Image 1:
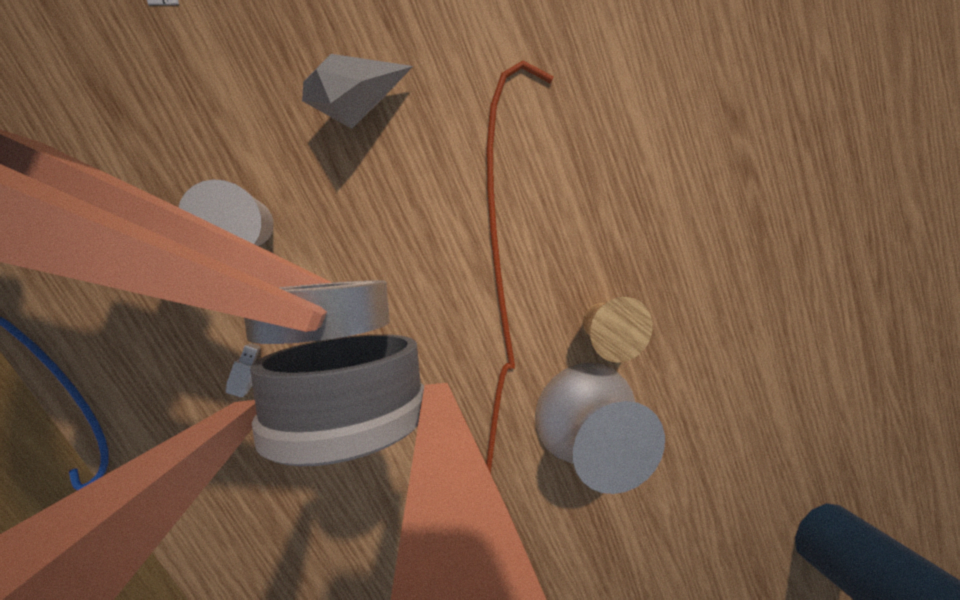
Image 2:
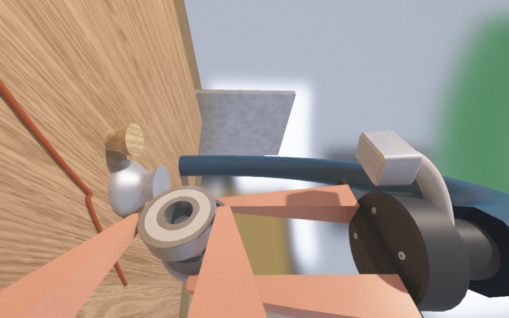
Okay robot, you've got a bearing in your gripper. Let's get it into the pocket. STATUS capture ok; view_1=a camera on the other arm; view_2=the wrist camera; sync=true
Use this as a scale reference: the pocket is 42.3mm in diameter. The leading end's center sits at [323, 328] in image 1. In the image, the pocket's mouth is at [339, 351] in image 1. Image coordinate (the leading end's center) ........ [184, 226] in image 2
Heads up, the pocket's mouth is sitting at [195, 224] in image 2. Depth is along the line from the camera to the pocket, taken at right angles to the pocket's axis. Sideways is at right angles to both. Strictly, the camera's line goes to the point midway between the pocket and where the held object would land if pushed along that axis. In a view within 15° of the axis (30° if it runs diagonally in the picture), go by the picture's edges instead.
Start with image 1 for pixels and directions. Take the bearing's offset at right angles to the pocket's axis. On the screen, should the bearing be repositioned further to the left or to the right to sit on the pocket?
It should be repositioned further to the right.

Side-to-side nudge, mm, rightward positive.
3.9 mm

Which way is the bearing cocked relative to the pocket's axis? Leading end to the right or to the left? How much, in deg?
0°

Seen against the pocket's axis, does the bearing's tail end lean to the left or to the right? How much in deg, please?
0°

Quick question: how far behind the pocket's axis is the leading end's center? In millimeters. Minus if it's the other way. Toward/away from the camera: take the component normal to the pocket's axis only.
5.5

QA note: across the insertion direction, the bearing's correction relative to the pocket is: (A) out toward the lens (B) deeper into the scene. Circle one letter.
A

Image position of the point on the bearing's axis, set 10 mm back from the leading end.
[319, 297]

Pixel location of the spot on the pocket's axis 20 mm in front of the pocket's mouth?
[332, 287]

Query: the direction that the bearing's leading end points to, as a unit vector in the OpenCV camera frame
[0.06, 0.99, 0.11]

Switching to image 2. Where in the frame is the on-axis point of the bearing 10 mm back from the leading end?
[180, 215]

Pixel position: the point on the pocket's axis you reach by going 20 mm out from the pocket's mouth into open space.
[188, 204]

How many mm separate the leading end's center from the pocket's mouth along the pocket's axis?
6.9 mm

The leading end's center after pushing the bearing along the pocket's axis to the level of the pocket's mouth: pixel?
[186, 232]

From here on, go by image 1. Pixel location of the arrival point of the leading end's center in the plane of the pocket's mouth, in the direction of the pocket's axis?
[326, 349]

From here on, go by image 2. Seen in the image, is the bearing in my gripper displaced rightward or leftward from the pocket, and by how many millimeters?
Leftward, 6.1 mm
